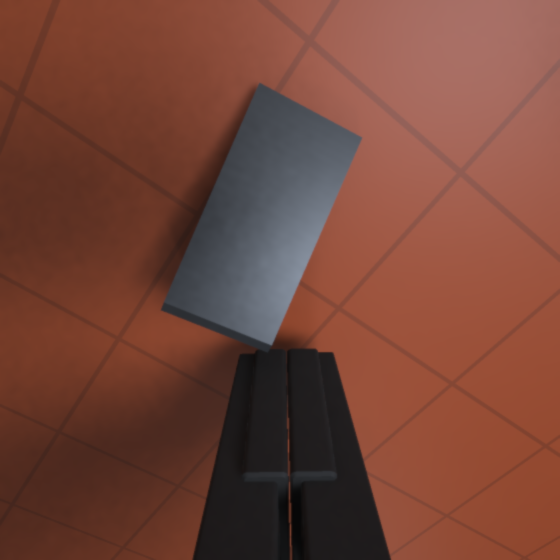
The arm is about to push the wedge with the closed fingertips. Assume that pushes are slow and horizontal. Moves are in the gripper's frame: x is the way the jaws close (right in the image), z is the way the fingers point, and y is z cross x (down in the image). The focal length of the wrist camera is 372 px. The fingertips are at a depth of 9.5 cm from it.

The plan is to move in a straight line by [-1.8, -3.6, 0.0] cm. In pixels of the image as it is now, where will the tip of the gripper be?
[199, 261]

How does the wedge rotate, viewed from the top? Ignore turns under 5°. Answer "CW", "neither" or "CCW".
CW

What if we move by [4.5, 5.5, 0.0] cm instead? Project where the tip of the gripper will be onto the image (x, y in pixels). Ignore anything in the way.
[433, 523]

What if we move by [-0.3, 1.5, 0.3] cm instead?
[278, 425]

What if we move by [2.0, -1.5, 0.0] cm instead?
[370, 338]

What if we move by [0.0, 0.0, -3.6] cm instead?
[290, 539]
